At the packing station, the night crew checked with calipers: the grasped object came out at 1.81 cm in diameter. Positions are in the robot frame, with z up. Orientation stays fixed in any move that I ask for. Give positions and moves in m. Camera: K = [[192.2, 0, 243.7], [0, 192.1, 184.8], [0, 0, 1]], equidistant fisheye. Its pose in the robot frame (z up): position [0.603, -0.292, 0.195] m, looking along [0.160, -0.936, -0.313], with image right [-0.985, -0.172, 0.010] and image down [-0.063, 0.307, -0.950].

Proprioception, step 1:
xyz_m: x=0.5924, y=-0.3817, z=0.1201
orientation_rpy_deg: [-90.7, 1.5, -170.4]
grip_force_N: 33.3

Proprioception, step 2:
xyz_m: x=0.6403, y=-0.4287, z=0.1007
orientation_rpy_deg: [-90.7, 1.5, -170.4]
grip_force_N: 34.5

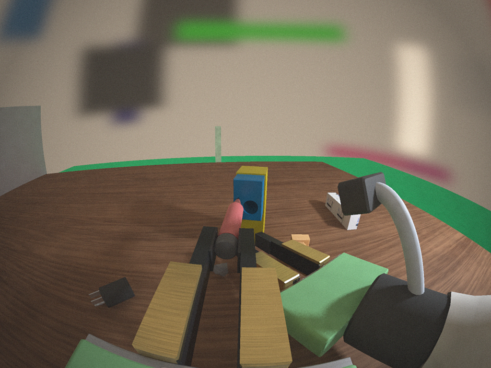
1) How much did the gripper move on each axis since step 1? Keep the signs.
x=0.0479, y=-0.0470, z=-0.0194

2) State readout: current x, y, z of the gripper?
x=0.6403, y=-0.4287, z=0.1007

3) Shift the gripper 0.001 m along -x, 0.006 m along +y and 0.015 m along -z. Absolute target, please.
x=0.6393, y=-0.4227, z=0.0857
